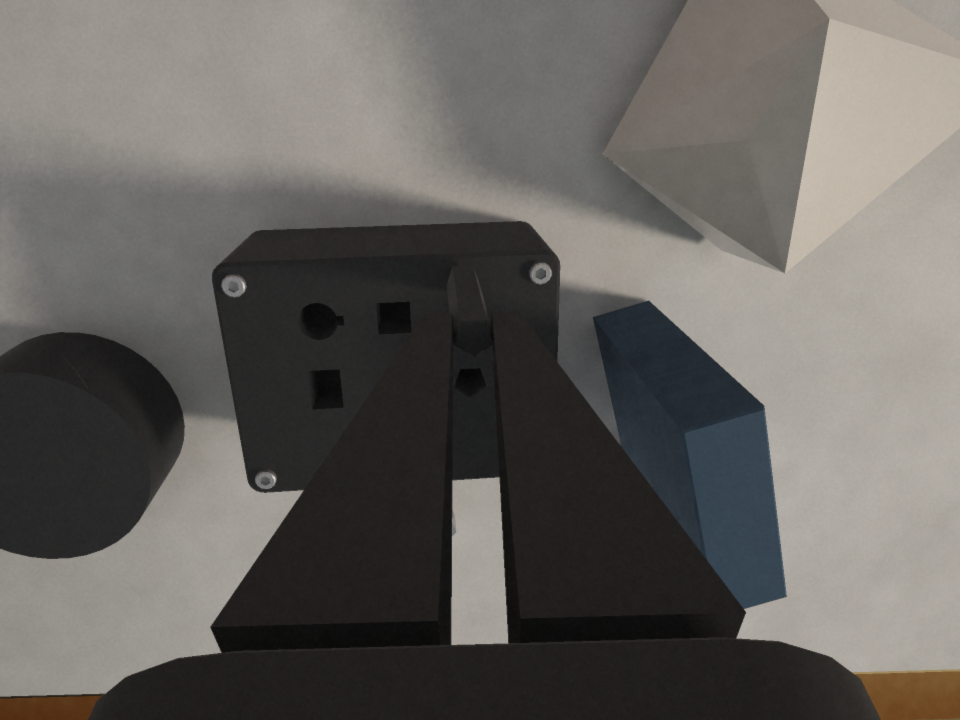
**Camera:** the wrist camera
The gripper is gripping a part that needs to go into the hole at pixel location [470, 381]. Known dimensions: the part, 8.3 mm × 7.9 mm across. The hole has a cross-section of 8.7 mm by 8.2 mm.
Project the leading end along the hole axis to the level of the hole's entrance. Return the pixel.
[462, 277]
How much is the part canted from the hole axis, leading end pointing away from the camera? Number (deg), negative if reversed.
-2
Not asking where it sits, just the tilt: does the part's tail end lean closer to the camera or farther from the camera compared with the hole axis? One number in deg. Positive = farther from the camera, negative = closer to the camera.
+2
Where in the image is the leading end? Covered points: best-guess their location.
[463, 279]
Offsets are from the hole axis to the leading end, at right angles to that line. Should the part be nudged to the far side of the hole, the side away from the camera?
Yes
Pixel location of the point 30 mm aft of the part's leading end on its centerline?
[471, 324]
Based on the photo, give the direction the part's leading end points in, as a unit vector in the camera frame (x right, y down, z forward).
[-0.08, -0.42, 0.90]
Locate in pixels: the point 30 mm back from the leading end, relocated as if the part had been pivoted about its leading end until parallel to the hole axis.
[473, 318]
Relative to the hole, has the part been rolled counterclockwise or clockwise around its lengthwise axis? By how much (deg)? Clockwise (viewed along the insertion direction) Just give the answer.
Counterclockwise, 1°
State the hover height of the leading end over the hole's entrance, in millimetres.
2.0 mm
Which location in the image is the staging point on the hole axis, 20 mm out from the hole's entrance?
[477, 415]
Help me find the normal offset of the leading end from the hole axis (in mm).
29.1 mm
